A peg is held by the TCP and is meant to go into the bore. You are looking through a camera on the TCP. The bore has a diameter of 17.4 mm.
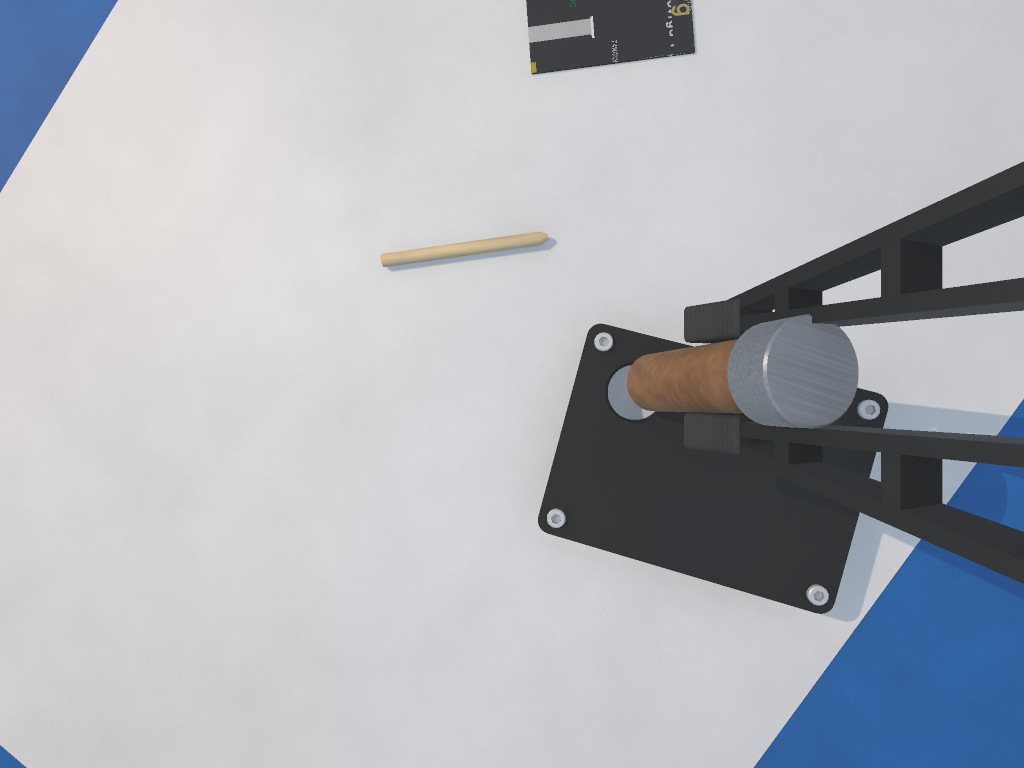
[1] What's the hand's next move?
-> Tilt the peg's rear end 21° left, pivoting on its tip. Move the peg 4 mm left and 3 mm toward the bottom of the picture. Then push it straight in.
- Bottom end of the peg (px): (653, 382)
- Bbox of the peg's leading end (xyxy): [627, 354, 678, 410]
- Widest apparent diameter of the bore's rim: 57 px
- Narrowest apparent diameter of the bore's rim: 56 px
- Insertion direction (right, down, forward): [0.12, 0.02, 0.99]
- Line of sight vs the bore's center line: 5°
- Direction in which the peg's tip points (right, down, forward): [-0.25, 0.03, 0.97]
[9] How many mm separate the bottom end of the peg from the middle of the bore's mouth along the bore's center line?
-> Hard to tell when looking along the axis: roughly 0 to 14 mm. A side view would settle it.
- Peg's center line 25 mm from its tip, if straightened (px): (664, 380)
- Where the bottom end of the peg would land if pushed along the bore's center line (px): (651, 382)
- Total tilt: 21°
